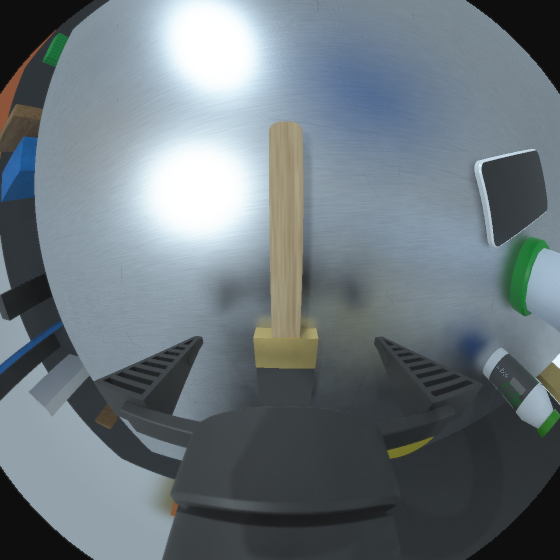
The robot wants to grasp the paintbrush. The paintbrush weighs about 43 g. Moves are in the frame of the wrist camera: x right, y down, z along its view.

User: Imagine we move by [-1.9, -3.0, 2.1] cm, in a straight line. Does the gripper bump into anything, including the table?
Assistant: Yes

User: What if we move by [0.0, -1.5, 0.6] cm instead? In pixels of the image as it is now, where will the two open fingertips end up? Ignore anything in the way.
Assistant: [205, 314] and [372, 314]

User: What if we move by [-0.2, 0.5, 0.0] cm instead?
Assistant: [199, 346] and [370, 347]

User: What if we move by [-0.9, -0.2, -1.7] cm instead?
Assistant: [178, 342] and [373, 345]
